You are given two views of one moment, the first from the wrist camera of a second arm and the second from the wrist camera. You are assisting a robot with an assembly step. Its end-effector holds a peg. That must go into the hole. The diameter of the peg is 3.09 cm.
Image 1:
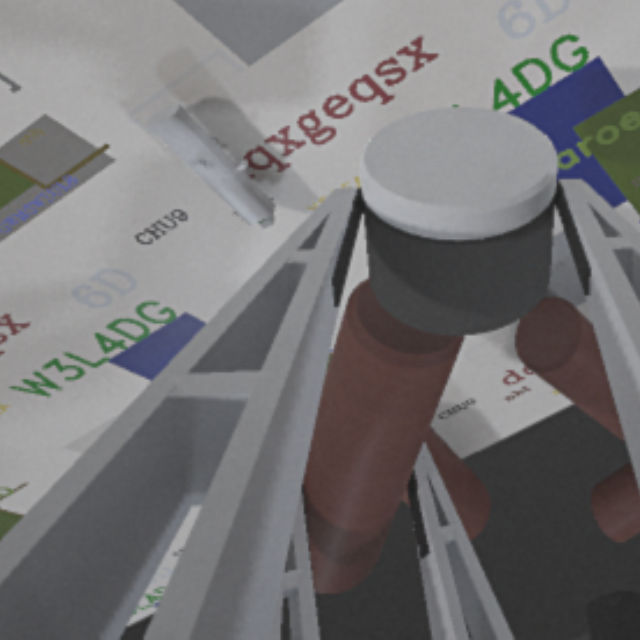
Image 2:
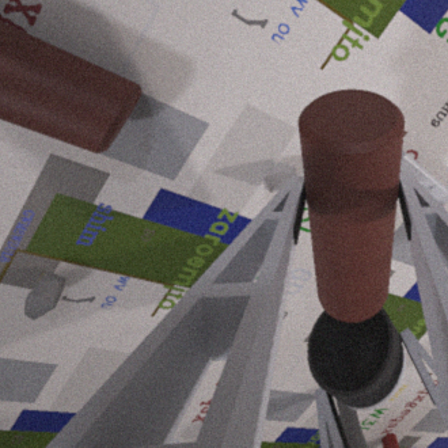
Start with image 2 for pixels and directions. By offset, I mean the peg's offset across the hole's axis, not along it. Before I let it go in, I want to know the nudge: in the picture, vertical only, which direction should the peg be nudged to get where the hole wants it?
Down
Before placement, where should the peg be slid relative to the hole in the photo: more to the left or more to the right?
It should be slid more to the left.
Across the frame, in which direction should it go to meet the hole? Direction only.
left
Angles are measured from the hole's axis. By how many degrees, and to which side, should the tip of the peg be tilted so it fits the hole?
16° to the right
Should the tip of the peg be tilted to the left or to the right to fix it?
The tip should be tilted to the right.
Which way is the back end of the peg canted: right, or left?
It's canted right.
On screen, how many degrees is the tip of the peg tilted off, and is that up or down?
7°, down
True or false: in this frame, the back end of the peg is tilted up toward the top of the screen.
True
